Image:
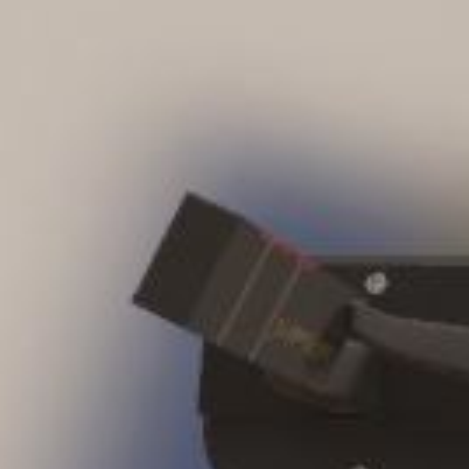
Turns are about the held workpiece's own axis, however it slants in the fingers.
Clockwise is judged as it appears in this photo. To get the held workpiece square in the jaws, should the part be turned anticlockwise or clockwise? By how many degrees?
Anticlockwise, 24°

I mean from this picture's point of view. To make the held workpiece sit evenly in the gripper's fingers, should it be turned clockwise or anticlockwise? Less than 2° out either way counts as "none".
Anticlockwise

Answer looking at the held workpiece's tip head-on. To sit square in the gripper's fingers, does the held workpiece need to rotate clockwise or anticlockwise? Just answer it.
Anticlockwise

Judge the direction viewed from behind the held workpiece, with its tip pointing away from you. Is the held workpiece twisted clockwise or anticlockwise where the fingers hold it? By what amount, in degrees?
Anticlockwise, 24°
